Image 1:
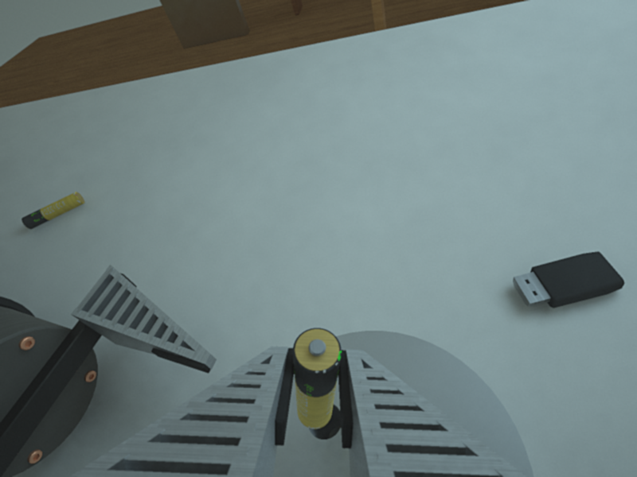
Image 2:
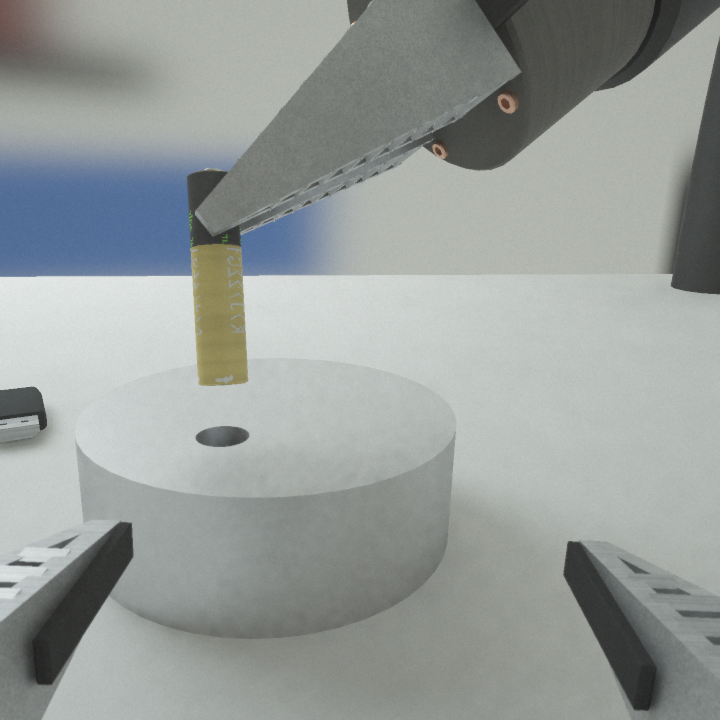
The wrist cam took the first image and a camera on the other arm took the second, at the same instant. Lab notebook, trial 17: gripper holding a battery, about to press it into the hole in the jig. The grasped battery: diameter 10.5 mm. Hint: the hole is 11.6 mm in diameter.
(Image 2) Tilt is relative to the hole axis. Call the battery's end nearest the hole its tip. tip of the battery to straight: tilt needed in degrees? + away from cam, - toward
+15.3°
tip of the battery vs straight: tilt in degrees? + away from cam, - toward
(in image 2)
-15.3°
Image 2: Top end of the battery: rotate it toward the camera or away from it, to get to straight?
Toward
